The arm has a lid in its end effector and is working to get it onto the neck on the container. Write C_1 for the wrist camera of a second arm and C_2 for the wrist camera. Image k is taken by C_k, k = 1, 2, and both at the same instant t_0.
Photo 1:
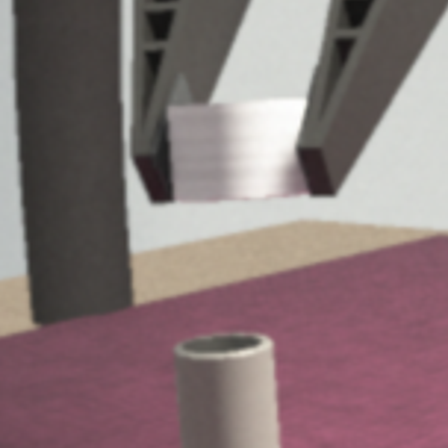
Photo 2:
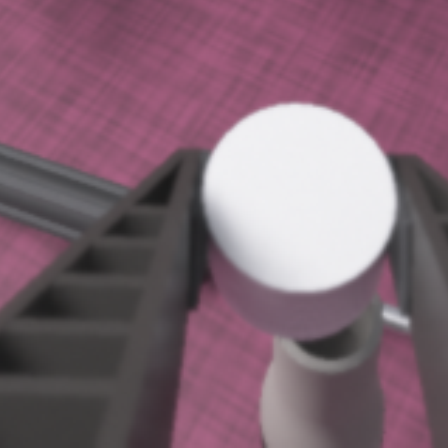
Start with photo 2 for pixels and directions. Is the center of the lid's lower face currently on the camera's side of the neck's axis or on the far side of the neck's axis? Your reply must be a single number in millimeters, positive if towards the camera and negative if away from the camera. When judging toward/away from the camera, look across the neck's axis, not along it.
3.0
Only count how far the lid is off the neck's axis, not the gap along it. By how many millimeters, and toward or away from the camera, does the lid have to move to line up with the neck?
3.0 mm away from the camera.
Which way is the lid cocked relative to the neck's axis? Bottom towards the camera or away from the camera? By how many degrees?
3.7° away
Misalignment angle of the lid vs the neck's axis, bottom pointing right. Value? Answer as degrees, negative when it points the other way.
-1.1
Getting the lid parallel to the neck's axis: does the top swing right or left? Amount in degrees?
1.1° left
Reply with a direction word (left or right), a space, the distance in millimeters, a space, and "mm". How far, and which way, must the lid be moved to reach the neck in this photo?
right 4.7 mm
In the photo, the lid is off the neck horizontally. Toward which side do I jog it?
The right side
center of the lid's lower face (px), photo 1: (245, 196)
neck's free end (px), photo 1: (222, 344)
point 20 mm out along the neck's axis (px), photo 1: (213, 224)
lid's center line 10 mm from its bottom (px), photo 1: (241, 134)
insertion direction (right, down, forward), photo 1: [0.05, 0.98, 0.19]
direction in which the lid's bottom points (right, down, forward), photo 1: [0.05, 0.99, 0.13]
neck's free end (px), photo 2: (328, 311)
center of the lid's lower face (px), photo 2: (296, 245)
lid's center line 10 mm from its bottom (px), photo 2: (298, 210)
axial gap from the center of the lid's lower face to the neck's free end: 24.2 mm
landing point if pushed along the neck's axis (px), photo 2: (295, 330)
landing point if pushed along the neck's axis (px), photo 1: (255, 340)
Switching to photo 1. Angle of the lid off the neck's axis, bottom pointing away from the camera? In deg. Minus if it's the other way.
-3.8
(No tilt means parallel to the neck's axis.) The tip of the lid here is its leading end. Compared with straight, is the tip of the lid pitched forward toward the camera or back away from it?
The tip is pitched forward toward the camera.
